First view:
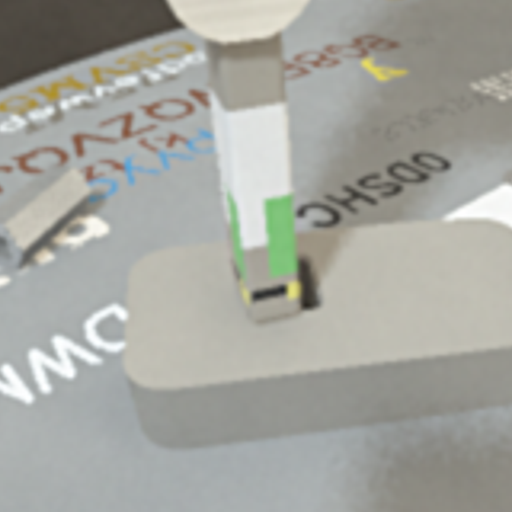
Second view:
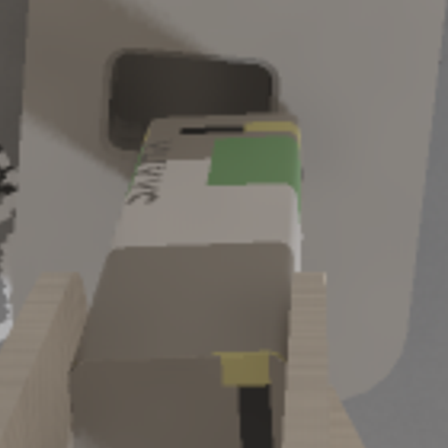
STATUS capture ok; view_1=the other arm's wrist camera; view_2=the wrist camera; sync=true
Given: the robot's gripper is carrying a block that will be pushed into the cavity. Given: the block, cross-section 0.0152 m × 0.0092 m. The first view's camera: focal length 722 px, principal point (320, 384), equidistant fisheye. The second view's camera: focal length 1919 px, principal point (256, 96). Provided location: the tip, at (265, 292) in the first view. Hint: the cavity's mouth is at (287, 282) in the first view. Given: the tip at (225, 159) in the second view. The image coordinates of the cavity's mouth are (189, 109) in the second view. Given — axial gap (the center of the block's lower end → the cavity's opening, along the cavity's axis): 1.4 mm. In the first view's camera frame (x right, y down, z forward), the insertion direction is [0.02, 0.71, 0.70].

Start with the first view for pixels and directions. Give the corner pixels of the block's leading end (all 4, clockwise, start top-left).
(231, 275), (279, 265), (302, 310), (250, 322)
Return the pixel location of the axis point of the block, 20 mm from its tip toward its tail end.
(255, 193)
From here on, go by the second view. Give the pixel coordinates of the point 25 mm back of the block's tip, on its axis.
(211, 244)
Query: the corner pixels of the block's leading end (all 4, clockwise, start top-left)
(146, 118), (300, 112), (304, 200), (153, 206)
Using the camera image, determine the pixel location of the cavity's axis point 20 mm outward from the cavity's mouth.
(182, 166)
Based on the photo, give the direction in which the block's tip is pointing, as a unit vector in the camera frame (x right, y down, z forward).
[0.04, -0.26, 0.96]
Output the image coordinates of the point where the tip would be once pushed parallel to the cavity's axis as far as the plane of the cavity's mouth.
(226, 155)
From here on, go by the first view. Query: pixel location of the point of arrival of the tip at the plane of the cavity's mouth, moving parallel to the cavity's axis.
(265, 298)
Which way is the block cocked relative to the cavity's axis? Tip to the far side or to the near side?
Near side
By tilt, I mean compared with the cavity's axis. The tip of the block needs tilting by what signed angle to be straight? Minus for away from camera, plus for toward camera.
-2°
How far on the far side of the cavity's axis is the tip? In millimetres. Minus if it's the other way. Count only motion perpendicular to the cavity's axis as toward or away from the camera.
-4.4
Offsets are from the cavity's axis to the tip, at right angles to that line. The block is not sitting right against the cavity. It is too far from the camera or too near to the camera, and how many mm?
Too near to the camera, by 4.4 mm.
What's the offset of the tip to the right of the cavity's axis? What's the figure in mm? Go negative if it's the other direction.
-4.1
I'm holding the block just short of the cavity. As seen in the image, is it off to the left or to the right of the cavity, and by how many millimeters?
To the left, 4.1 mm
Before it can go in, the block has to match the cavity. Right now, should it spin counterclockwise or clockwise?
clockwise
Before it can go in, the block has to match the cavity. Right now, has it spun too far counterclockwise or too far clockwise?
counterclockwise
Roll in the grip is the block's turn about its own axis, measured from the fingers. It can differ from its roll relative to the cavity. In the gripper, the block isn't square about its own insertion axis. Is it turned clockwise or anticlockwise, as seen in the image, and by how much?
anticlockwise, 2°
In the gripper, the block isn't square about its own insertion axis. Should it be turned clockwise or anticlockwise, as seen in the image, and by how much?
clockwise, 2°
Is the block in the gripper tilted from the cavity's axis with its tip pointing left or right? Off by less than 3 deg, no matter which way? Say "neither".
neither
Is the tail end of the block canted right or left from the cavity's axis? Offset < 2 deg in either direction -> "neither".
neither
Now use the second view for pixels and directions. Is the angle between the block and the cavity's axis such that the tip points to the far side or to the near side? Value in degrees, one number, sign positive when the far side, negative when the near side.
-1
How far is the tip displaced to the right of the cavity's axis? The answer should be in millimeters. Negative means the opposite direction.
+4.0
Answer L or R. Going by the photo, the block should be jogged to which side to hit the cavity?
L
